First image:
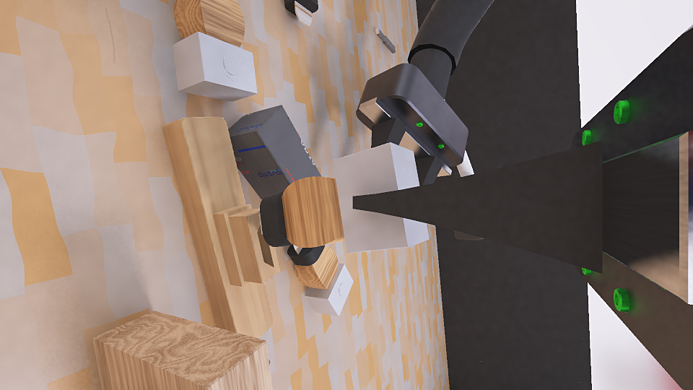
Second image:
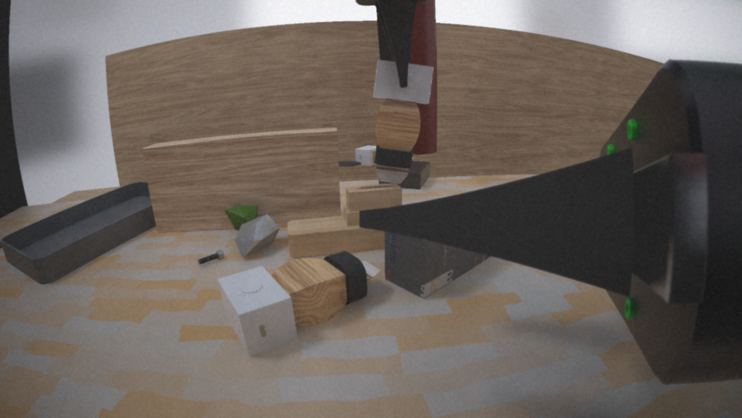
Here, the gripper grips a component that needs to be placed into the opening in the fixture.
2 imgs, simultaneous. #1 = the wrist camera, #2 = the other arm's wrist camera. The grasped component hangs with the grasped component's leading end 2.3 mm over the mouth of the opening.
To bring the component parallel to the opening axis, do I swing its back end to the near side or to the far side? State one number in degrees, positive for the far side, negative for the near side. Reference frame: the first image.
3
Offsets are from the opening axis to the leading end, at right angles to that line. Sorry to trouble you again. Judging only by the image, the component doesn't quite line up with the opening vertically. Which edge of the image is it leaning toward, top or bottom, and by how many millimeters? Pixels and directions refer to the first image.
Top, 11 mm
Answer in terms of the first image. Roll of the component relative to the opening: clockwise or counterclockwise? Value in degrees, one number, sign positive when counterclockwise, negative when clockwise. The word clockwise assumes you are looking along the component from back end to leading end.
-15
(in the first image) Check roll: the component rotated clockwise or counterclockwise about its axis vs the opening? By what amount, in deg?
clockwise, 15°
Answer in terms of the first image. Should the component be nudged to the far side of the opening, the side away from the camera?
Yes
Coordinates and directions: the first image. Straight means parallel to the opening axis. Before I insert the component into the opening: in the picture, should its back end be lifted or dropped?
Dropped
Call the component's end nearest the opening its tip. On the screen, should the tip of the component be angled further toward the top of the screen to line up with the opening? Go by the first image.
Yes
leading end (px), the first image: [261, 223]
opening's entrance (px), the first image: [264, 245]
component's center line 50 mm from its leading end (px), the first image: [345, 207]
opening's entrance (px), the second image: [373, 187]
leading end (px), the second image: [390, 182]
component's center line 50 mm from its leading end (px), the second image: [399, 107]
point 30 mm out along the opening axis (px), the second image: [372, 142]
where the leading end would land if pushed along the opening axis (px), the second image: [390, 185]
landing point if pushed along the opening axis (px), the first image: [258, 223]
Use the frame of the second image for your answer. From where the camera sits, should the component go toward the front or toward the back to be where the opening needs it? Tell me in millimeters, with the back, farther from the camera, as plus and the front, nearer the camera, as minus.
-4 mm
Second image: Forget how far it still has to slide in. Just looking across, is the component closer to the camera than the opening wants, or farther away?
farther away
